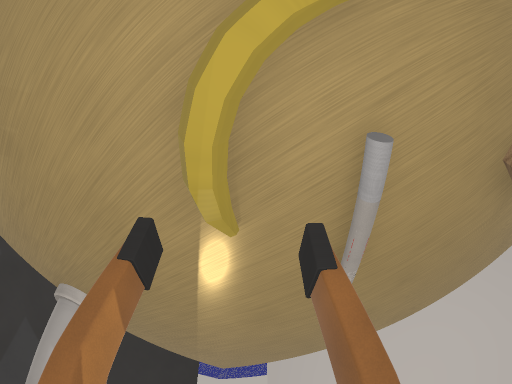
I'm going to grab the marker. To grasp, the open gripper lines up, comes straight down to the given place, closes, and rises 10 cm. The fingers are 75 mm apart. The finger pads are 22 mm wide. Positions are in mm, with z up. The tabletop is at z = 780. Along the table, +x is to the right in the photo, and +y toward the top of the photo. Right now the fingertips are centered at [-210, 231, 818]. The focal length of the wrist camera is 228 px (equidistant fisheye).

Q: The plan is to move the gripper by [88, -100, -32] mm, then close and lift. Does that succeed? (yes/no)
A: yes

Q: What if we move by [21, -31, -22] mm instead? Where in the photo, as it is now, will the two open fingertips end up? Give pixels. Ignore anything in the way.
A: [210, 245] and [320, 246]

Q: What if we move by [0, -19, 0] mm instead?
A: [167, 258] and [297, 262]
